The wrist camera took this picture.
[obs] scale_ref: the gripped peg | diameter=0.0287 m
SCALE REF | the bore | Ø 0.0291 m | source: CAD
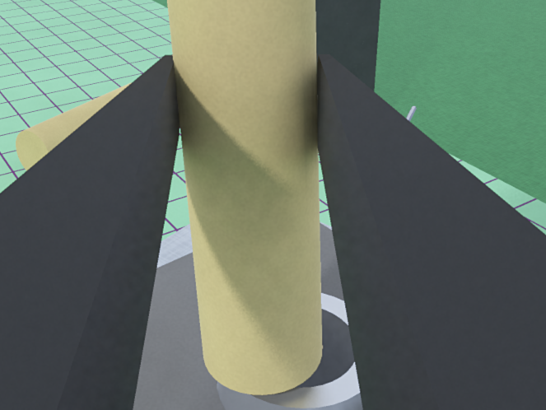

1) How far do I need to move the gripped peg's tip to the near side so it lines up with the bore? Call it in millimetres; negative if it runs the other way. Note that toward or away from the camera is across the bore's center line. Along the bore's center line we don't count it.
-4.7
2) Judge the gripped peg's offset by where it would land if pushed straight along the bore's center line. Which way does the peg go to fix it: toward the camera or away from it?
Away from the camera, 4.7 mm.
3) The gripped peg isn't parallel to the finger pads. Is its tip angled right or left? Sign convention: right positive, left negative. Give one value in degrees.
3
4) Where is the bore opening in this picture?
[298, 342]
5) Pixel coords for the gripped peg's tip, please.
[262, 348]
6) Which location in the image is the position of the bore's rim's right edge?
[357, 345]
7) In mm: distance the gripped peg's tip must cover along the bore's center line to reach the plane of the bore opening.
1.9 mm
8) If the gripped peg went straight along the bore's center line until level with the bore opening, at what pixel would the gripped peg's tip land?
[262, 355]
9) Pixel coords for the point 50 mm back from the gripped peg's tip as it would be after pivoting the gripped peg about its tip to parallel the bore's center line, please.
[264, 166]
